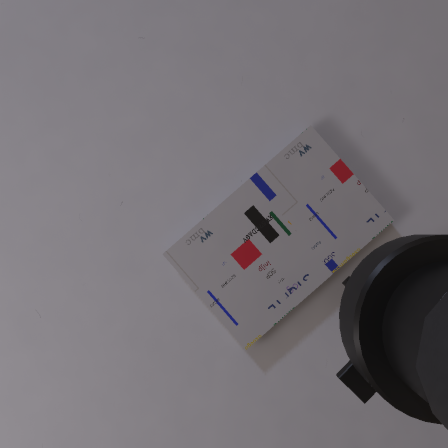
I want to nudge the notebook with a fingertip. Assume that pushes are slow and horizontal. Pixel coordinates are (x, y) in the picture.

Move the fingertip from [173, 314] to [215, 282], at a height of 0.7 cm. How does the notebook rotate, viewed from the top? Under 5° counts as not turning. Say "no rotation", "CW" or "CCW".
no rotation
